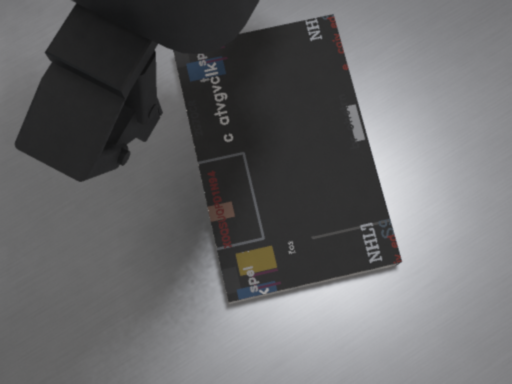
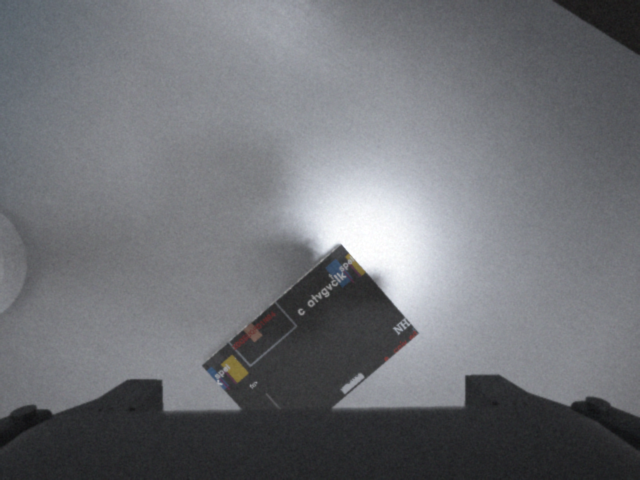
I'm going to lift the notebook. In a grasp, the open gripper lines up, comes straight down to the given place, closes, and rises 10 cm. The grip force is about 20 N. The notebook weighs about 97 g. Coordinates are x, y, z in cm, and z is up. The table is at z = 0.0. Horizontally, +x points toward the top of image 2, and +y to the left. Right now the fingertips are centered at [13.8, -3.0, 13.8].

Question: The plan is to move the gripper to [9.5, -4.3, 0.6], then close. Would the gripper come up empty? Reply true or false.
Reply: true

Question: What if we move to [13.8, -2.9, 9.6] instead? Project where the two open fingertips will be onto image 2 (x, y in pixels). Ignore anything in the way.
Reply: [207, 349] and [415, 347]
